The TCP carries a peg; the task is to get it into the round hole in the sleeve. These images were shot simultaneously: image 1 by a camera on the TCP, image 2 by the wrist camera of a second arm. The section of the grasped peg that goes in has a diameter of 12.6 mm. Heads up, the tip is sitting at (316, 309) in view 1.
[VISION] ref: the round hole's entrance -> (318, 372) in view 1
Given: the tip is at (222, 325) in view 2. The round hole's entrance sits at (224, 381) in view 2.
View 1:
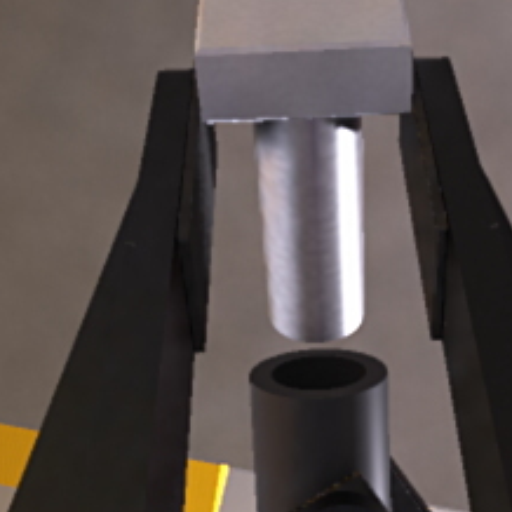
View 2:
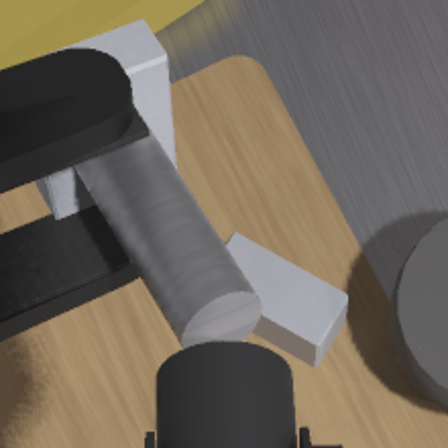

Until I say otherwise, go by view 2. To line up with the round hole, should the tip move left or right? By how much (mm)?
Left, 0.1 mm
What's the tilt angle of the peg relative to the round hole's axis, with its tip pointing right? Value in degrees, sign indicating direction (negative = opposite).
25.3
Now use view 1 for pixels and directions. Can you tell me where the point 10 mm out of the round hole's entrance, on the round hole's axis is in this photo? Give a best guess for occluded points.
(316, 300)
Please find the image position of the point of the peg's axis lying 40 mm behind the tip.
(302, 38)
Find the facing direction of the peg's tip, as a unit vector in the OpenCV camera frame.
[0.02, 0.77, 0.64]
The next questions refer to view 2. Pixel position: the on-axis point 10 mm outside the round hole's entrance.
(221, 318)
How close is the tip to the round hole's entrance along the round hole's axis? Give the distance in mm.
8.8 mm
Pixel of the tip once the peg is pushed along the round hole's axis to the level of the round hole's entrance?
(224, 381)
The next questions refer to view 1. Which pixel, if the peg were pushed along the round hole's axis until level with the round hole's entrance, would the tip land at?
(318, 372)
